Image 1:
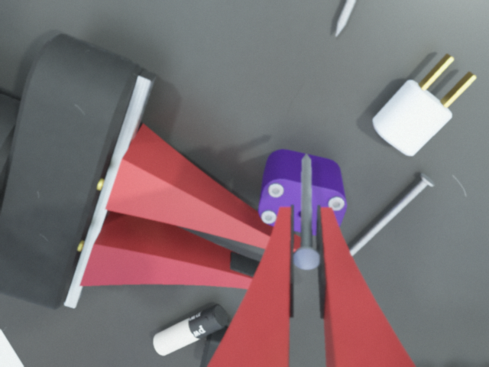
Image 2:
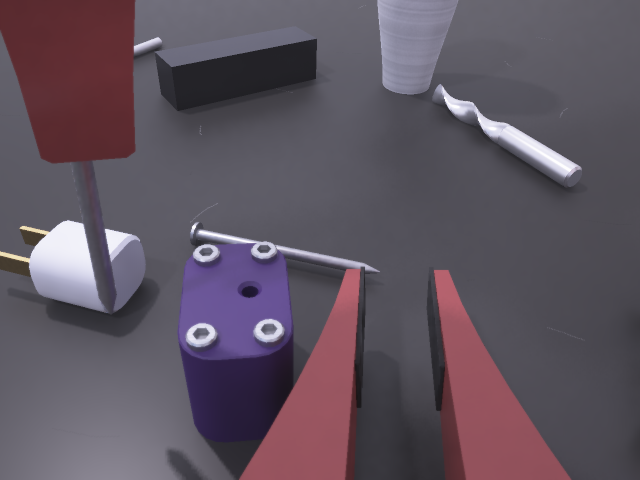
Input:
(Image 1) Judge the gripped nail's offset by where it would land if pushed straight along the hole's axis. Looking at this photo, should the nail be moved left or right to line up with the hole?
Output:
It should be moved left.
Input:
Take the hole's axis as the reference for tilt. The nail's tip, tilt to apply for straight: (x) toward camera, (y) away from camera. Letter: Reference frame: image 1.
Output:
y
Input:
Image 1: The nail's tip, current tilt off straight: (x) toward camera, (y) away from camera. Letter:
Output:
x
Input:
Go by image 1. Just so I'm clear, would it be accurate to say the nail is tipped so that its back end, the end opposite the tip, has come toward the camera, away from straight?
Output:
No
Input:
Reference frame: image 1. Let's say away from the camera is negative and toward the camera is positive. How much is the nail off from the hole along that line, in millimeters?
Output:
+31.2 mm
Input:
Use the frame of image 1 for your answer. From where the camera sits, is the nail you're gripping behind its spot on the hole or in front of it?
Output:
In front
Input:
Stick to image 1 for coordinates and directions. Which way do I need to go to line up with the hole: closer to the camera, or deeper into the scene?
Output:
Deeper into the scene.
